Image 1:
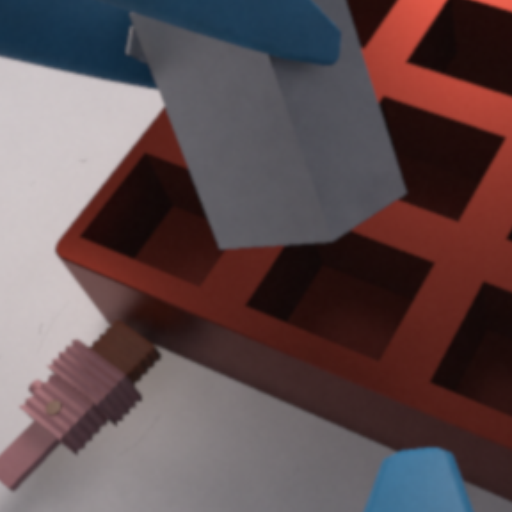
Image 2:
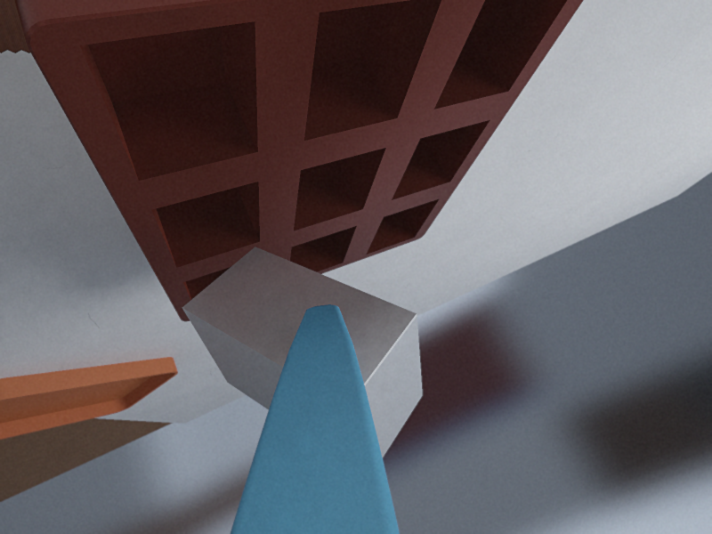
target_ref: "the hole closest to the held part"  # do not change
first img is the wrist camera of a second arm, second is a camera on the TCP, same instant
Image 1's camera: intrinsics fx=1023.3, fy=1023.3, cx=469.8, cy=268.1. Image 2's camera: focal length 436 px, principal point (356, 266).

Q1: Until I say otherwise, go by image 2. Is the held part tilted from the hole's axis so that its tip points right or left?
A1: Left
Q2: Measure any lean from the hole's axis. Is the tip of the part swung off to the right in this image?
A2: No.
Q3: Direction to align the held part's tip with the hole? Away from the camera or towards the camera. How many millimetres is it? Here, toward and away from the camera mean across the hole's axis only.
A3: 0 mm
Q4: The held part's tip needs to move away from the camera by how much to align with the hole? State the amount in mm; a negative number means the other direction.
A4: 0
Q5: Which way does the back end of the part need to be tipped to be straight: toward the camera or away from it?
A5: The back end needs to be tipped away from the camera.
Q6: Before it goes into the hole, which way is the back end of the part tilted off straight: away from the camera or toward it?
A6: The back end is tilted 30° toward the camera.
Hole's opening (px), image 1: (340, 284)
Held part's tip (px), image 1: (313, 222)
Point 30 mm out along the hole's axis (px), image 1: (321, 222)
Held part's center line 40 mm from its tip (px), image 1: (257, 62)
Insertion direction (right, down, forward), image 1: [0.05, 0.52, 0.85]
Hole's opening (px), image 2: (214, 228)
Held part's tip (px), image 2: (240, 316)
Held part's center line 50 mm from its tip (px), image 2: (366, 384)
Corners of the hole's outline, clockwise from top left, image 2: (151, 209), (258, 181), (260, 241), (176, 267)
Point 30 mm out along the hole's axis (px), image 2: (243, 303)
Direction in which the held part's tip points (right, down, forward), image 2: [-0.81, -0.31, 0.50]
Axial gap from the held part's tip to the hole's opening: 34 mm
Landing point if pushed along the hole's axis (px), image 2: (207, 230)
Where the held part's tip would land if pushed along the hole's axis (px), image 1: (336, 291)
